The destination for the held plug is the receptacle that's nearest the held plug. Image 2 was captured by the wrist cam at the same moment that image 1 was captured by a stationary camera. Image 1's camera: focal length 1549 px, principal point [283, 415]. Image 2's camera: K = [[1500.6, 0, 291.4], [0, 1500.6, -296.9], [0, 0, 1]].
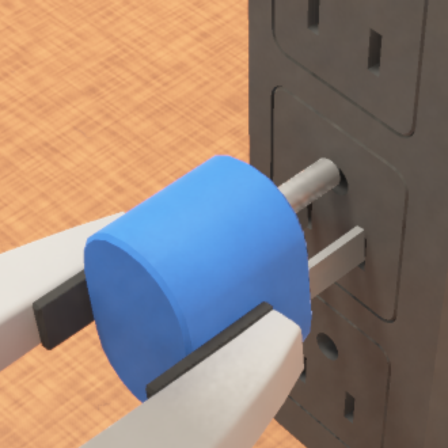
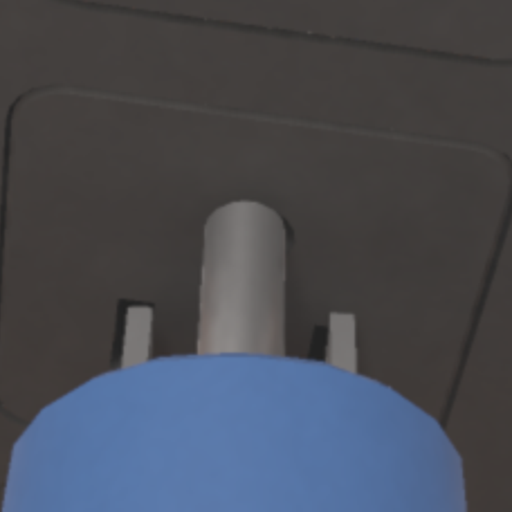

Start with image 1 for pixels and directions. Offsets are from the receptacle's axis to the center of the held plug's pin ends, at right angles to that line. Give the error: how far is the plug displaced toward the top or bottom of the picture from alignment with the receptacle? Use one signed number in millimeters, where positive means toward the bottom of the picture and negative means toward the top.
-1.2 mm

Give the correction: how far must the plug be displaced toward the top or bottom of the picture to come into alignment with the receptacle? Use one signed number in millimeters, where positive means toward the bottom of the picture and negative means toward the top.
+1.2 mm

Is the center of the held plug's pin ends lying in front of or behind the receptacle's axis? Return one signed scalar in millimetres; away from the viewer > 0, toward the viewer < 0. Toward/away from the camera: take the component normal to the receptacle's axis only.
-1.7

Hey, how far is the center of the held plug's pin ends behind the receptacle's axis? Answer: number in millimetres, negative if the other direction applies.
-1.7

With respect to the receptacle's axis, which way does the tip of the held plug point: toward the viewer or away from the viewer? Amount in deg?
Away, 1°

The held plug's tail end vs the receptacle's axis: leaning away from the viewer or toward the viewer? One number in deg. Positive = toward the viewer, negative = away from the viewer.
1

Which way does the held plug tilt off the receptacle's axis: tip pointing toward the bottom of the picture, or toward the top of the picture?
Up

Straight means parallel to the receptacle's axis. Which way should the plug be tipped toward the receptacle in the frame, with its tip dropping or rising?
dropping

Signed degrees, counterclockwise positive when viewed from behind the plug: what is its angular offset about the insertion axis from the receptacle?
+5

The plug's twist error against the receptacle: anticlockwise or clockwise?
The twist error is anticlockwise.
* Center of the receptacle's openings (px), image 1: [334, 207]
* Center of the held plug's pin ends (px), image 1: [332, 199]
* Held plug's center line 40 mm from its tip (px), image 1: [143, 331]
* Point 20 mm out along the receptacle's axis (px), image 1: [239, 266]
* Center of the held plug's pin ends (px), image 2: [242, 285]
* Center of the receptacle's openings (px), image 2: [237, 298]
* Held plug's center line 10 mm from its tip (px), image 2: [237, 435]
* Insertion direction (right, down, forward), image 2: [0.05, -0.51, 0.86]
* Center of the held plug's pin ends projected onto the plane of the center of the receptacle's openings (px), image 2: [243, 277]
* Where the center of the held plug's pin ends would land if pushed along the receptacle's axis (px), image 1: [335, 198]
